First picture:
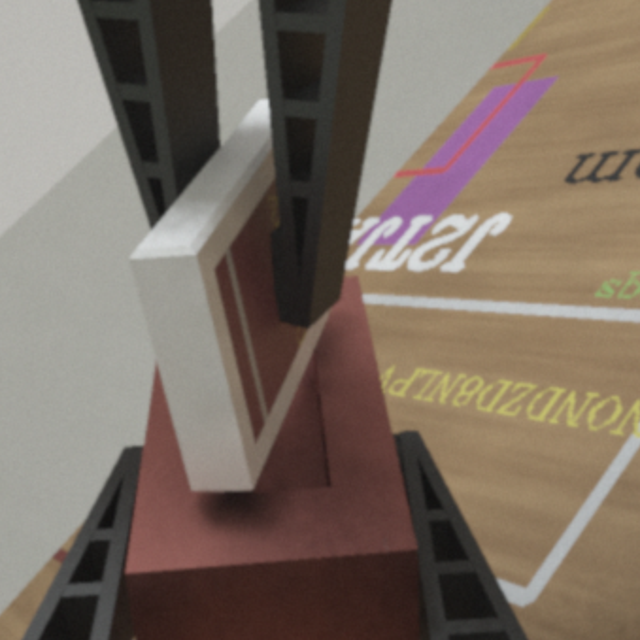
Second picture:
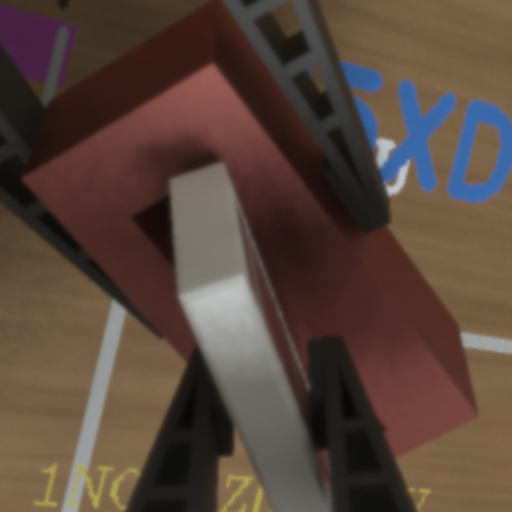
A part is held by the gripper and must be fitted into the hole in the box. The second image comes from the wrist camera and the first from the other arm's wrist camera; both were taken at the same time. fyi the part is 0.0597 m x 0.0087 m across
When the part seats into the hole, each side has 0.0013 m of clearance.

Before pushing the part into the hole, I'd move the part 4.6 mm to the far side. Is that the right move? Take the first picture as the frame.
No. Swing the part's tail end 7.3° right, pivoting on its leading end. Roll it 15.8° counterclockwise, as seen from its tail end. Then make that move, and guide it straight in.
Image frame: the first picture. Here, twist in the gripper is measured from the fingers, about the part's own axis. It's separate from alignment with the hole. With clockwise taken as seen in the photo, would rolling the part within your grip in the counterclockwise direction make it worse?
Yes
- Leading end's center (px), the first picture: (278, 378)
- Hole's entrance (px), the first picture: (283, 378)
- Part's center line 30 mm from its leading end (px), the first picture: (238, 200)
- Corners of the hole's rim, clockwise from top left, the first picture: (247, 298), (308, 293), (331, 486), (249, 493)
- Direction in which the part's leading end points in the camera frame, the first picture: [0.16, 0.89, 0.43]
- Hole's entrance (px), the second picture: (267, 330)
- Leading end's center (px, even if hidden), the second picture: (255, 319)
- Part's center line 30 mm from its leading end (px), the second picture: (275, 430)
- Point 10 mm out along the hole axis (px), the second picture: (267, 367)
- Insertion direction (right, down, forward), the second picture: [-0.06, -0.50, 0.86]
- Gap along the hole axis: 2.6 mm
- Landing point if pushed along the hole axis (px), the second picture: (256, 309)
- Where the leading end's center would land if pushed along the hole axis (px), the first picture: (279, 393)
